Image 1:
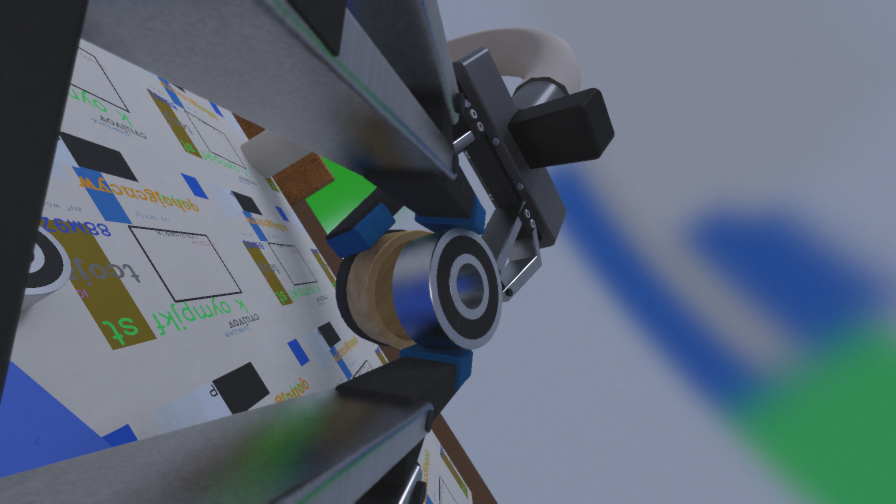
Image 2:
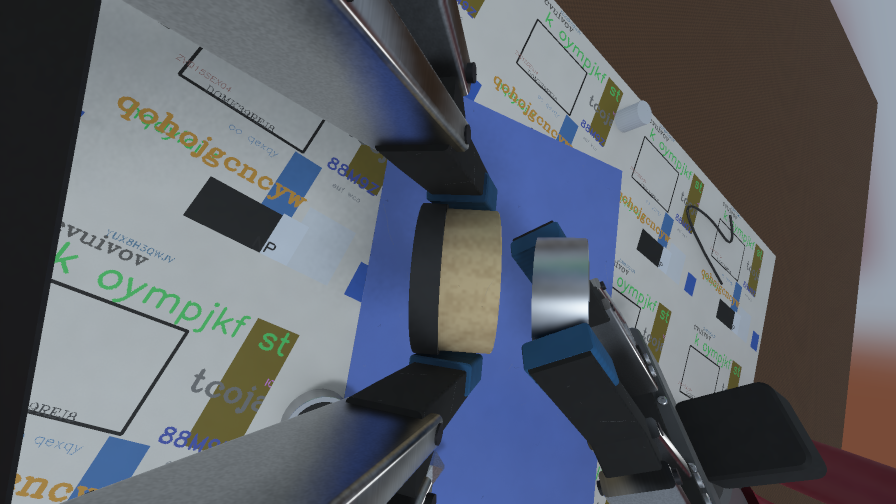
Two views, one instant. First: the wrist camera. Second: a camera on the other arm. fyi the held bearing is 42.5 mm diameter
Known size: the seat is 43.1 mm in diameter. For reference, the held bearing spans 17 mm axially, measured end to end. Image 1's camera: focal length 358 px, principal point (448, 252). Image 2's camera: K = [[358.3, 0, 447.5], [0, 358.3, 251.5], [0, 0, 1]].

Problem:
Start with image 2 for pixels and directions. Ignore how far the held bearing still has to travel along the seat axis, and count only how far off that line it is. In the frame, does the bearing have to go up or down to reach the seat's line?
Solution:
It has to go up in the frame.

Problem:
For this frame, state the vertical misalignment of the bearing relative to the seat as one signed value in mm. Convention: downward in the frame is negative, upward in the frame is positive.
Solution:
-4.0 mm

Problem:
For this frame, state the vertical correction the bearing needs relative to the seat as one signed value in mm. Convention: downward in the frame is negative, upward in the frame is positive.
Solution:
+4.0 mm

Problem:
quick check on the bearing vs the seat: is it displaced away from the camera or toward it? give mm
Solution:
away from the camera, 3.5 mm

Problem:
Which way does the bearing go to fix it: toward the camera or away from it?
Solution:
Toward the camera, 3.5 mm.

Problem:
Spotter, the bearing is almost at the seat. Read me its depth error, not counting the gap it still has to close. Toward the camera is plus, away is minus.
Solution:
-3.5 mm

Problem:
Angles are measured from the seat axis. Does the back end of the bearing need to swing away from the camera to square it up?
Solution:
Yes

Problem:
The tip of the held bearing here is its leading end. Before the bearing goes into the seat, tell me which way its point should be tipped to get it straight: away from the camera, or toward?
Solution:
Toward
